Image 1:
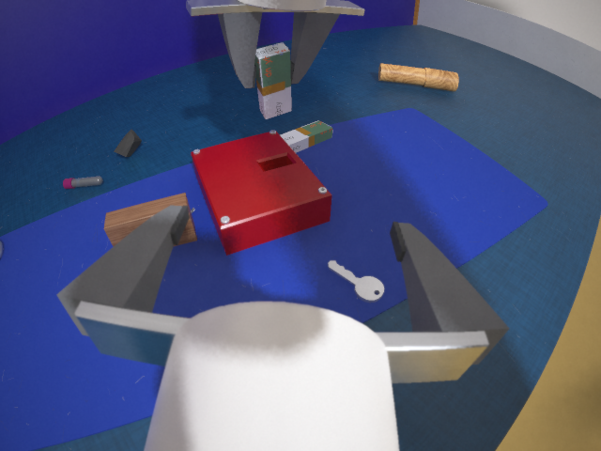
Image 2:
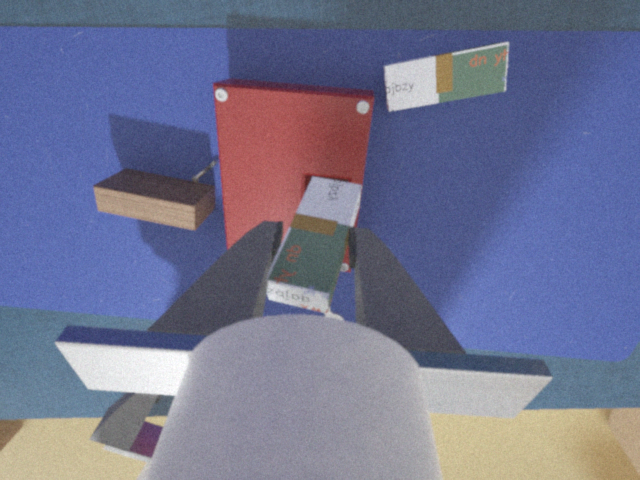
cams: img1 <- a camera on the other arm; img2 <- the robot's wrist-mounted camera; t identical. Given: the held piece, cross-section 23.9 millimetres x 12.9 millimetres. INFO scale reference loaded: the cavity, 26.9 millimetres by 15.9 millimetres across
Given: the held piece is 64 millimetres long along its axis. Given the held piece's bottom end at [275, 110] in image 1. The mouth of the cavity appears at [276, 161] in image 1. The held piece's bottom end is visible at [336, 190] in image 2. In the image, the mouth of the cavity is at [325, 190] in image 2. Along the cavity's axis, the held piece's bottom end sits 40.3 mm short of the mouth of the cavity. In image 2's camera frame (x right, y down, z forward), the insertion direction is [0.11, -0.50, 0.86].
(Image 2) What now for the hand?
Tilt the held piece's back end 5° right and 19° to the near side, pivoting on its leading end. Shift the held piece 6 mm left and 18 mm to the far side. Then push it straight in.
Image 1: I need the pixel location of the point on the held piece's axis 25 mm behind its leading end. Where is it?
[274, 89]
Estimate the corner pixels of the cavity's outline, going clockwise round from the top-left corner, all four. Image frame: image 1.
[258, 160], [286, 153], [293, 162], [264, 170]
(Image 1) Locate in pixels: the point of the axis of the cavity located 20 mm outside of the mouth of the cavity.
[275, 141]
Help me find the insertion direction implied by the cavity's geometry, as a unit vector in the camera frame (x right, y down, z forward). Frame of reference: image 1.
[0.01, 0.71, 0.70]
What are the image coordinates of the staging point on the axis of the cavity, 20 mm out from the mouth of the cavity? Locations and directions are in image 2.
[322, 203]
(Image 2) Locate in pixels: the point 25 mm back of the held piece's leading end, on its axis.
[323, 225]
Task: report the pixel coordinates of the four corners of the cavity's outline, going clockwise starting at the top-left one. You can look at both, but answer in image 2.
[304, 175], [348, 180], [345, 204], [303, 199]
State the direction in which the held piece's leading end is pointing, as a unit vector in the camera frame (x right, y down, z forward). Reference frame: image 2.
[0.26, -0.72, 0.65]
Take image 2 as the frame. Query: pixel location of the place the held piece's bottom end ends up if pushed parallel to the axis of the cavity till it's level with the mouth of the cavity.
[341, 165]
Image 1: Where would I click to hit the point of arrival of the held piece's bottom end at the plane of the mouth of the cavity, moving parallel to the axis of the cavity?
[277, 150]
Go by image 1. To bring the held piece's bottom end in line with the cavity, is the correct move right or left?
Left
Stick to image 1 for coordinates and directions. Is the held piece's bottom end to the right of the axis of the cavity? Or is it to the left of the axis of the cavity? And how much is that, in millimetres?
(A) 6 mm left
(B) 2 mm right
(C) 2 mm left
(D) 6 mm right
B
